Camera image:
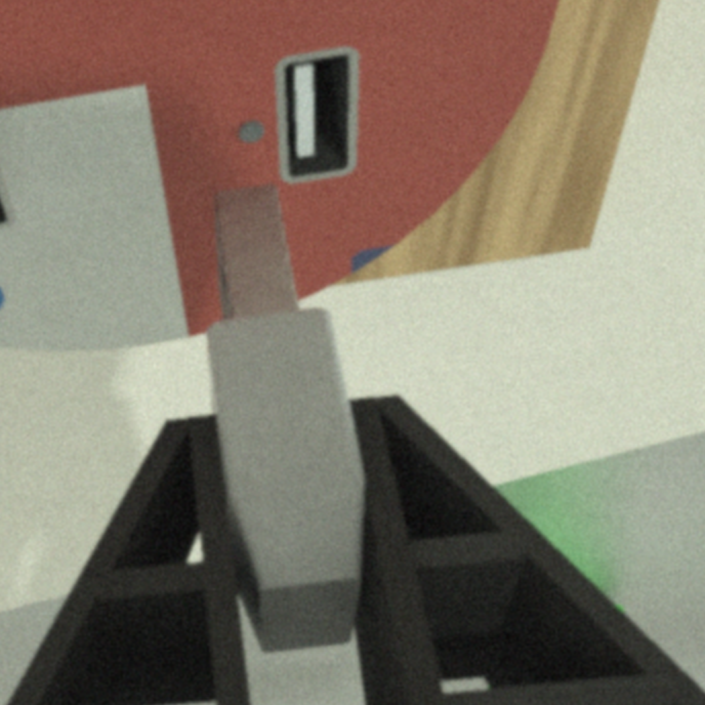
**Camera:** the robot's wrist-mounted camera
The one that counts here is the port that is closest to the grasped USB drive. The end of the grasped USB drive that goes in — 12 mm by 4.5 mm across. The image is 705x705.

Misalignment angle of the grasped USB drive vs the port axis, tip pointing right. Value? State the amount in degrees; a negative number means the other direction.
-1.3
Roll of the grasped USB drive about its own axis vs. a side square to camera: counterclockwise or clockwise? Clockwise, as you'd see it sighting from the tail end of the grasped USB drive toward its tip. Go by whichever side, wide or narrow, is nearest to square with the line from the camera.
Clockwise
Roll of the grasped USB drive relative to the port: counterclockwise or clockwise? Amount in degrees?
2.6° clockwise
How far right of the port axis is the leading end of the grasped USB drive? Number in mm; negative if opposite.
-7
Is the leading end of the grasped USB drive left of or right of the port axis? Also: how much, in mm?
7 mm left
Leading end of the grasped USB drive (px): (245, 240)
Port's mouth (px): (317, 118)
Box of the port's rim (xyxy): [283, 52, 349, 177]
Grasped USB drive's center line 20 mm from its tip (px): (283, 468)
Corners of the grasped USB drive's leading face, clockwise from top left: (213, 189), (276, 180), (275, 285), (218, 293)
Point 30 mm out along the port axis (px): (374, 441)
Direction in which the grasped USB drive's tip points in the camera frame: [-0.08, -0.89, 0.44]
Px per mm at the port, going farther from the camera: 9.1
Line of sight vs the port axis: 46.3°
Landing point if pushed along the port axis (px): (229, 123)
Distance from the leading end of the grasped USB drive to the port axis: 7 mm
